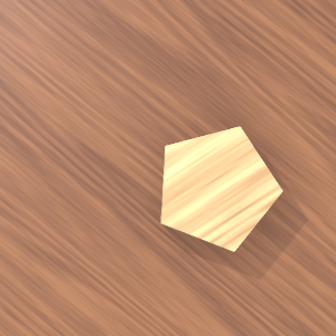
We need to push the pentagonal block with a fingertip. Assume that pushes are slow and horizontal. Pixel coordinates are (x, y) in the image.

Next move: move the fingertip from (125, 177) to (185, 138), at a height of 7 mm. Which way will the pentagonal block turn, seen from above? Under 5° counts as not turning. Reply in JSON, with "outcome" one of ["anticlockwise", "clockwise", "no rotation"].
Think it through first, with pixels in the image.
In the image, it goes mostly right.
The center of mass is at (215, 188).
The push's line passes above the center of mass.
Pushing right, above the center of mass, turns it clockwise.
Answer: {"outcome": "clockwise"}
